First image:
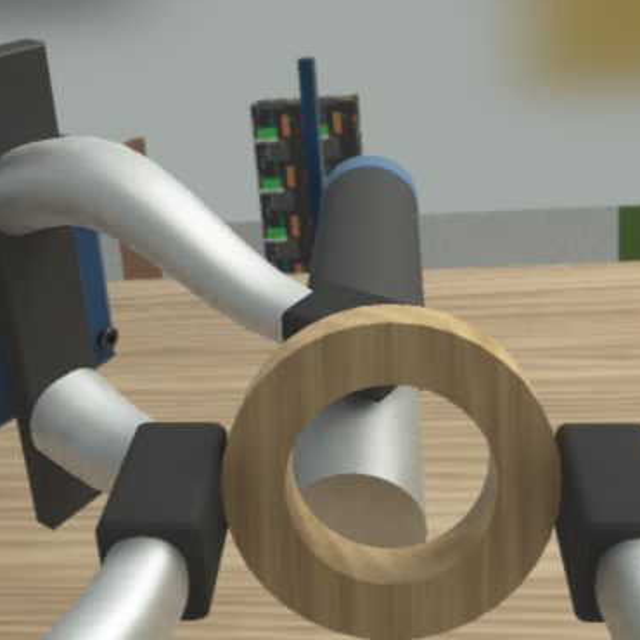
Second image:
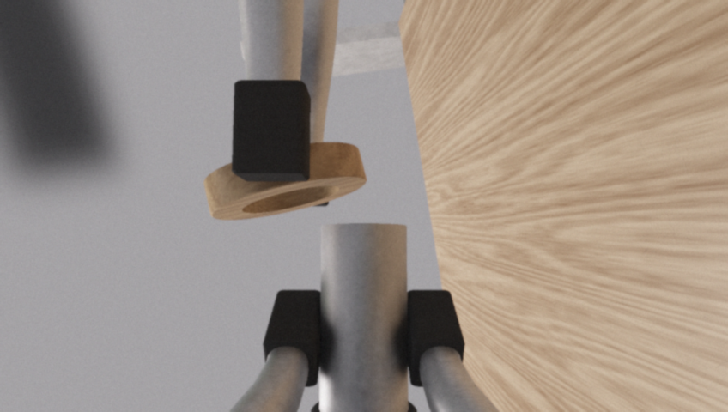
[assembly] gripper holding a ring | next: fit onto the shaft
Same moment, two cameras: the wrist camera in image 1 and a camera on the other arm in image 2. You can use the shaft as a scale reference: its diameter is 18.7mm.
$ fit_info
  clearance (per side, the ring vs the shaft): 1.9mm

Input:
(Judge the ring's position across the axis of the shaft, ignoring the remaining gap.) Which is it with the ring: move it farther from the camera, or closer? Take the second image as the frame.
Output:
Move it closer to the camera, 6.0 mm.
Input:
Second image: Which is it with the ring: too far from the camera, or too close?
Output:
Too far from the camera, 6.0 mm.
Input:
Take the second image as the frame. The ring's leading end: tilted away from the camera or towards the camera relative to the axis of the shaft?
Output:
Towards
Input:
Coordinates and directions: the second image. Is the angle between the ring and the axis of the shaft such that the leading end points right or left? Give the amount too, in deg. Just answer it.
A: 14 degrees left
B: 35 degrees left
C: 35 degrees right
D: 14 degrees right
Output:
D
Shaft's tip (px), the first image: (353, 531)
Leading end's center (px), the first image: (390, 457)
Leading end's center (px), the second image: (291, 200)
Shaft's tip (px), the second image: (363, 226)
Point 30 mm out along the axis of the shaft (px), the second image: (363, 93)
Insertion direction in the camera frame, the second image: [0.00, 0.99, -0.10]
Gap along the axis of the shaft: 6.2 mm
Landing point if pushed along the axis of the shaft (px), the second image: (291, 227)
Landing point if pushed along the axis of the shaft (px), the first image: (389, 423)
